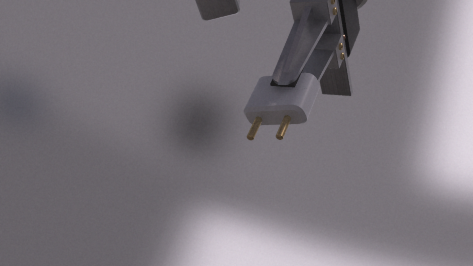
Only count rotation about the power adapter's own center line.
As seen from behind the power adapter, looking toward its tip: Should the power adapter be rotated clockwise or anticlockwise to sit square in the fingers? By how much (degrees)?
10 deg anticlockwise

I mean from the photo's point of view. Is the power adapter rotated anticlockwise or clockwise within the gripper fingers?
anticlockwise

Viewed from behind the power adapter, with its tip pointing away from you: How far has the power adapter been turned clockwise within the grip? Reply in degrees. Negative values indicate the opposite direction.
10

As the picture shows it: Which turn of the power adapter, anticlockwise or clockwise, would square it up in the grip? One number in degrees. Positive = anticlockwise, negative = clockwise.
-10
